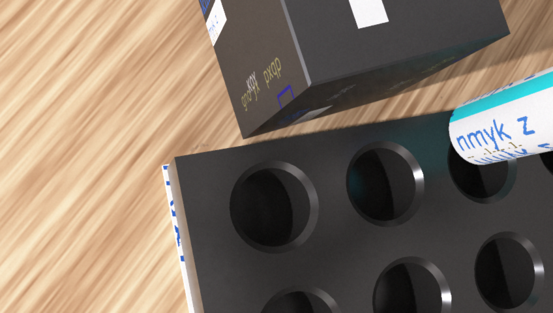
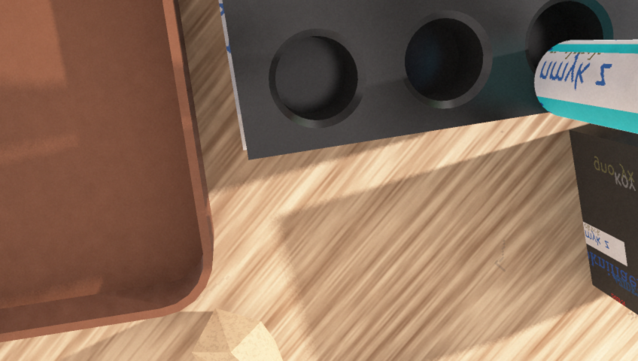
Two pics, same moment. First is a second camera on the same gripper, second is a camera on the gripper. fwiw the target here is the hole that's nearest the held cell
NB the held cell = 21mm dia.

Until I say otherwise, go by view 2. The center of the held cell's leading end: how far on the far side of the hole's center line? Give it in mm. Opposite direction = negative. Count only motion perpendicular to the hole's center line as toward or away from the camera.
+1.3
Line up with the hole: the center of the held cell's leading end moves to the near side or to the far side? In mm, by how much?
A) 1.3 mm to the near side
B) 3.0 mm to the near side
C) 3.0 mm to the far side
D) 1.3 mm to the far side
A
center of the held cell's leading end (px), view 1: (477, 132)
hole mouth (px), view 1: (483, 163)
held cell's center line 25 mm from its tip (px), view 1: (534, 114)
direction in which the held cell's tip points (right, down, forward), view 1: [-0.28, 0.15, 0.95]
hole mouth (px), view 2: (569, 42)
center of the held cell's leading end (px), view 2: (569, 79)
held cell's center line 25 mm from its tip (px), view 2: (625, 84)
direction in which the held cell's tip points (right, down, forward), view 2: [-0.14, -0.21, 0.97]
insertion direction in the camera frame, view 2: [-0.14, -0.21, 0.97]
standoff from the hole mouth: 0.1 mm
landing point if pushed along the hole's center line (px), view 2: (569, 79)
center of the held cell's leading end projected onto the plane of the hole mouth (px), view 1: (476, 132)
